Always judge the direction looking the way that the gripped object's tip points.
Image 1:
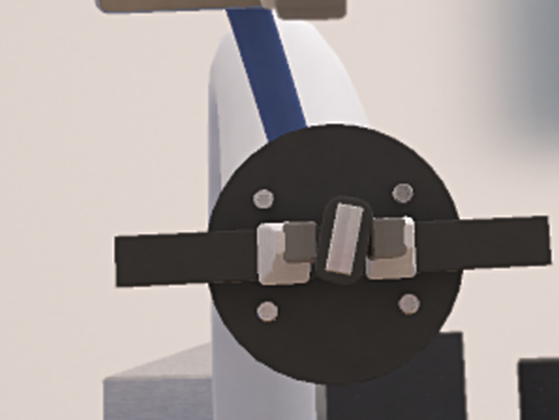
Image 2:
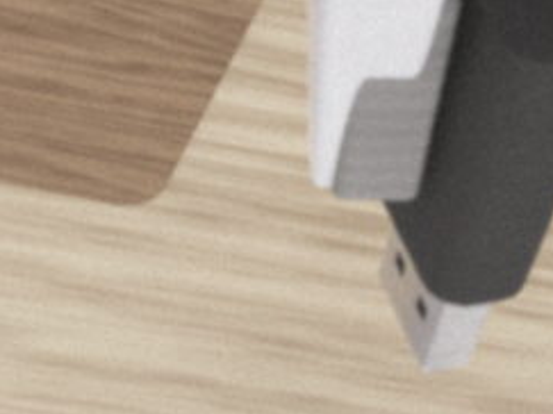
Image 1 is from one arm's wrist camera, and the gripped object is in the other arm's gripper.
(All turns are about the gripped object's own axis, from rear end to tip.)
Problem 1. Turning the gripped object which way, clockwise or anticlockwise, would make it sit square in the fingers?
clockwise
